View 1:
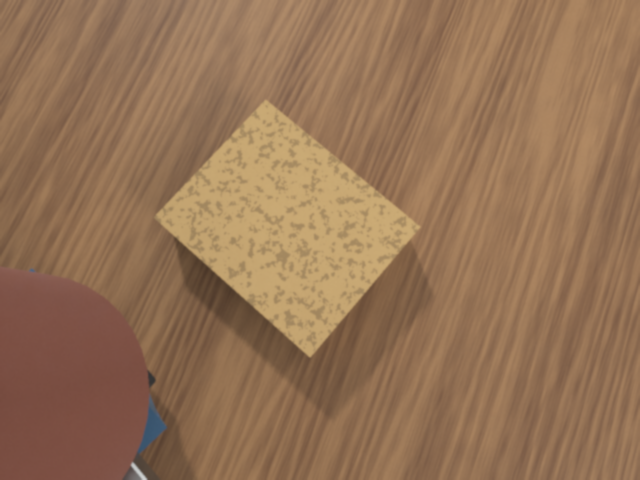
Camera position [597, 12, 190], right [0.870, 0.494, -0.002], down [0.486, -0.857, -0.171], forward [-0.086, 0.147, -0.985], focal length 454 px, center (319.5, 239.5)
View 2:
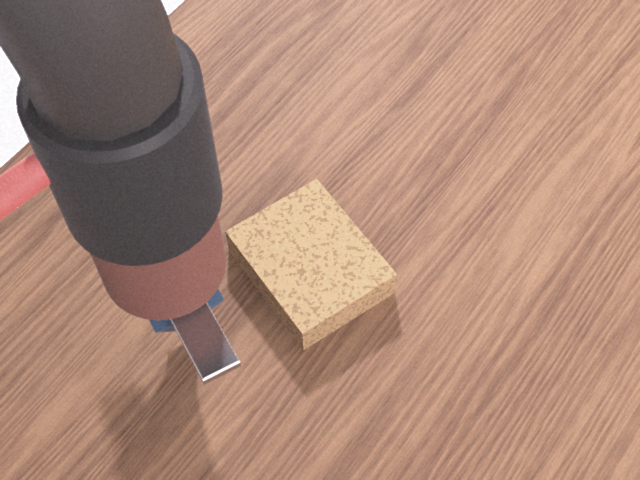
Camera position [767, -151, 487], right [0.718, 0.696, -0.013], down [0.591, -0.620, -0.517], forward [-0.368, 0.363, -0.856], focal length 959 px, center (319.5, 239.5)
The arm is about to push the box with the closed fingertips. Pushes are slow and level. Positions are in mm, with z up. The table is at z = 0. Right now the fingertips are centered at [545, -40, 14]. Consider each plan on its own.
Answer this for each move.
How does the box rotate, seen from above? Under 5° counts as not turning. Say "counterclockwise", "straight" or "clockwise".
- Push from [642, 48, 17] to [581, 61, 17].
counterclockwise
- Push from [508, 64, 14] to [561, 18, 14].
counterclockwise
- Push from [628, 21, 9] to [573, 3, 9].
clockwise
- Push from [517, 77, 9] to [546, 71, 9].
clockwise
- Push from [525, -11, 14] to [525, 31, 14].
clockwise
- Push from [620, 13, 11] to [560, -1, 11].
clockwise
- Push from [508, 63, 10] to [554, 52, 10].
clockwise
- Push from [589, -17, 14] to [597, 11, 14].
counterclockwise
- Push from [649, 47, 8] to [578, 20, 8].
clockwise
